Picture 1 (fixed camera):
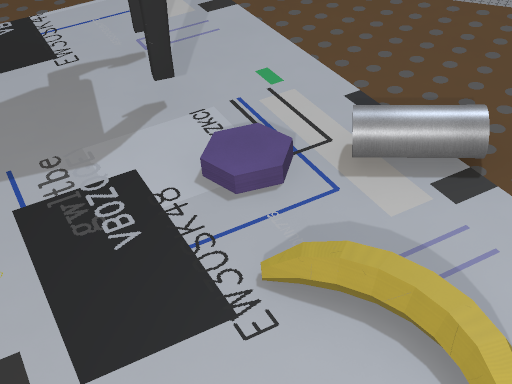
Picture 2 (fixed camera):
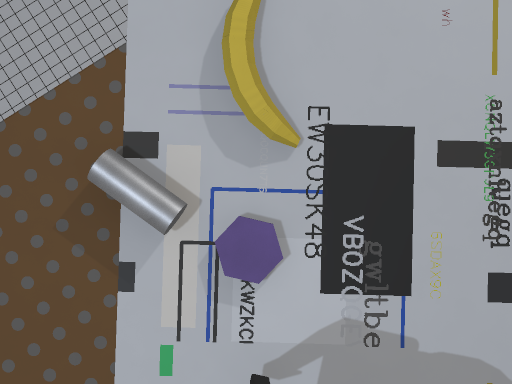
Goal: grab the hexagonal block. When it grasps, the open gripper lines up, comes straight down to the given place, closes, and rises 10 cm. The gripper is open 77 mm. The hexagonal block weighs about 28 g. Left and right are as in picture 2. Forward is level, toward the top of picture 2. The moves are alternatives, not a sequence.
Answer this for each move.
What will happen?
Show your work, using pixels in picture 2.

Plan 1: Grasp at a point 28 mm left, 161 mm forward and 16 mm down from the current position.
Open fingertips: (205, 281) and (224, 193)
Their height above the table: 4 mm
Way in: clear.
The fingers overlap it by 9 mm from their tips.
They only catch its edge, so the first finger pushes it aside.
Answer: A finger catches its edge, and pushes it aside.

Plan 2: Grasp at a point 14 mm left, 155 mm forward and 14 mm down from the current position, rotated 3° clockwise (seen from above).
Open fingertips: (218, 288) and (243, 200)
Their height above the table: 7 mm
Way in: clear.
The fingers overlap it by 7 mm from their tips.
Width at the pads: 51 mm
Once gripped, the pads press on it head-on.
Weight: about 28 g
Center of mass: (249, 249), 15 mm horizontally from the middle of where it's gripped
The pads can hold that.
Answer: It's held firmly, and lifts cleanly.

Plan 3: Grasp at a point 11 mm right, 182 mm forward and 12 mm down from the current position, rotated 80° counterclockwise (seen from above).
Open fingertips: (218, 195) and (302, 230)
Their height above the table: 9 mm
Way in: clear.
The fingers overlap it by 5 mm from their tips.
They only catch its edge, so the first finger pushes it aside.
Answer: A finger catches its edge, and pushes it aside.

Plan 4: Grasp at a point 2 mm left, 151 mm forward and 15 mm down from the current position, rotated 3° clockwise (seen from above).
Open fingertips: (233, 292) and (257, 205)
Their height above the table: 5 mm
Way in: clear.
The fingers overlap it by 8 mm from their tips.
Width at the pads: 51 mm
Once gripped, the pads press on it head-on.
Weight: about 28 g
Center of mass: (249, 249), 3 mm horizontally from the middle of where it's gripped
The pads can hold that.
Answer: It's held firmly, and lifts cleanly.

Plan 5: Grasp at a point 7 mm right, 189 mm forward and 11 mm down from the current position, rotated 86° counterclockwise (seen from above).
Open fingertips: (212, 191) and (300, 217)
Their height above the table: 9 mm
Way in: clear.
Between the pads: nothing. They close 4 mm to the side of it.
Answer: The fingers miss it, and close on air.

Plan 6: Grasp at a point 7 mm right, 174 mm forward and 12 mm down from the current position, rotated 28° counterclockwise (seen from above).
Open fingertips: (243, 178) and (268, 266)
Their height above the table: 8 mm
Way in: a finger hits the hexagonal block at (276, 265).
Answer: A finger hits the hexagonal block on the way in.
